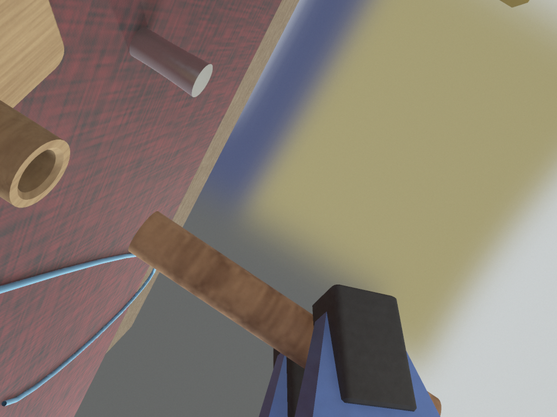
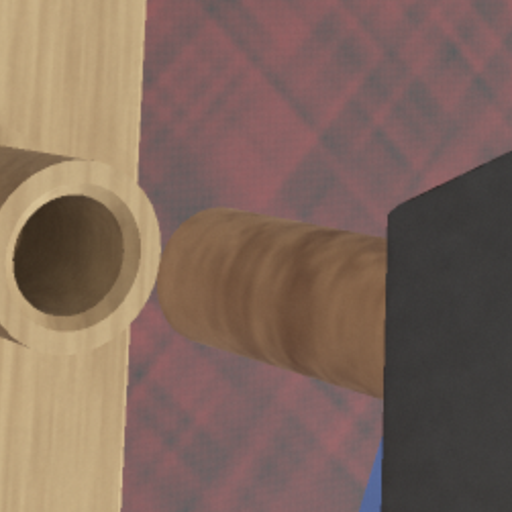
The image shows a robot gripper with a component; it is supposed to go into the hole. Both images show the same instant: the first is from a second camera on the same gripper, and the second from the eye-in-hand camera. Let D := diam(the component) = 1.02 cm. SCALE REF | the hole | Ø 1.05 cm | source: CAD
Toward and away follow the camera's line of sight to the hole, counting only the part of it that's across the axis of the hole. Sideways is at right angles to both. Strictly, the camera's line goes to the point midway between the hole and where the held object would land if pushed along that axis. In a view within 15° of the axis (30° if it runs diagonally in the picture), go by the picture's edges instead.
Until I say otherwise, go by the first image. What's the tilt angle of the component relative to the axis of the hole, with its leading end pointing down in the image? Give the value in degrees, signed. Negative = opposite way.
-1
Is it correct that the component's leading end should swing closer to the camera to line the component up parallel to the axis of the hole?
no
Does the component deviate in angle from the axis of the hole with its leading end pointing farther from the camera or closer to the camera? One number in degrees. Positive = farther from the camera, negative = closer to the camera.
-2
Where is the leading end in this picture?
(143, 231)
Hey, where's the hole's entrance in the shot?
(41, 173)
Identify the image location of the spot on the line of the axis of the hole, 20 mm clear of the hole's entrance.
(121, 225)
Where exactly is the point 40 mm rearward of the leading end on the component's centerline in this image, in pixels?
(303, 337)
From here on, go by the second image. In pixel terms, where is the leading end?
(215, 274)
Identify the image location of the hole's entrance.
(74, 256)
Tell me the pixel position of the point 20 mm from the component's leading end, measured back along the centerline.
(372, 314)
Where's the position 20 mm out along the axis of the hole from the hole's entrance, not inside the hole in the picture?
(185, 286)
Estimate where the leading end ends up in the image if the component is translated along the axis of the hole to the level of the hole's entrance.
(77, 240)
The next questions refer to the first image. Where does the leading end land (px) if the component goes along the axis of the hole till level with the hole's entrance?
(46, 169)
